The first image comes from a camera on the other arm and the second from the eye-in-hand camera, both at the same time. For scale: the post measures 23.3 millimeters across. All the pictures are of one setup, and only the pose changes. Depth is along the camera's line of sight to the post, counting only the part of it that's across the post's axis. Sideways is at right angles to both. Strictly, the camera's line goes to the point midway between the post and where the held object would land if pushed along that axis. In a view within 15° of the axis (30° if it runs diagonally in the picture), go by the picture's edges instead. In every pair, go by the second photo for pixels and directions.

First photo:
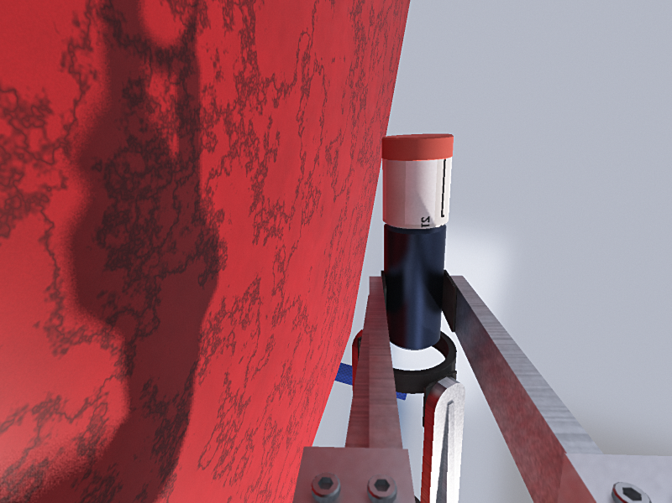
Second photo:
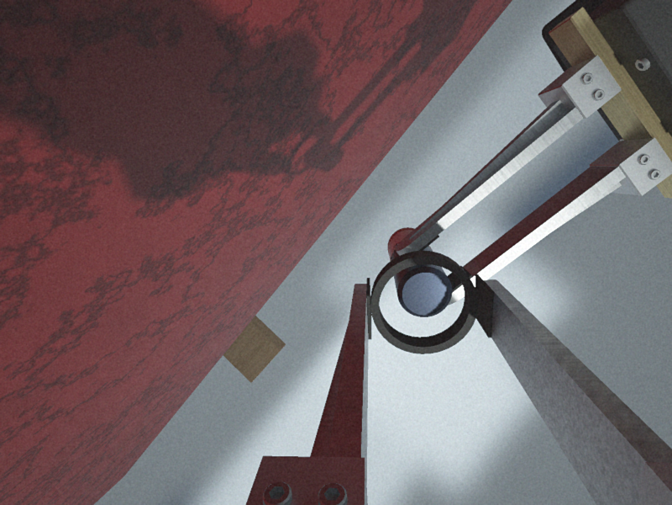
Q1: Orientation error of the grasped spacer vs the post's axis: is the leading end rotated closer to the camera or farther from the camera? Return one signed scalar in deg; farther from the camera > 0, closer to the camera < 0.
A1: 0

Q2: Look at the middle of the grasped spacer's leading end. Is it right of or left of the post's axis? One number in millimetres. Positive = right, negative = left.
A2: -2.2

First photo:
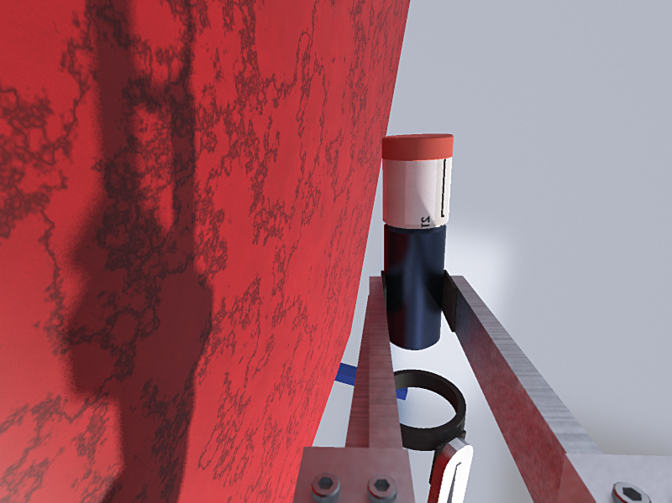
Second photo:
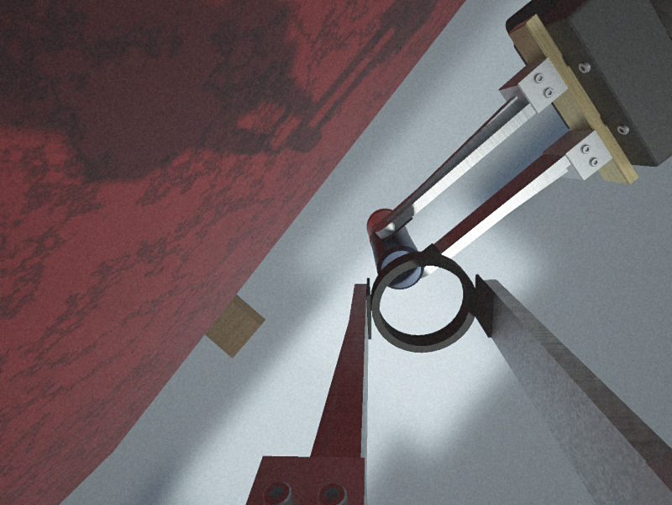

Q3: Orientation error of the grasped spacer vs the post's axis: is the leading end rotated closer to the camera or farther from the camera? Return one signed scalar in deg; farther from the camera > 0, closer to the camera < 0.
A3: 0

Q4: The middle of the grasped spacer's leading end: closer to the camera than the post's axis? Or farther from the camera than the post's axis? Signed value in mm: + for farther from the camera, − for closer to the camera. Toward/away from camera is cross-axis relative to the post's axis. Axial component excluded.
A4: 2.1

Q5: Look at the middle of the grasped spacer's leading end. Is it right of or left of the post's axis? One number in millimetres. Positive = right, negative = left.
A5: 3.1
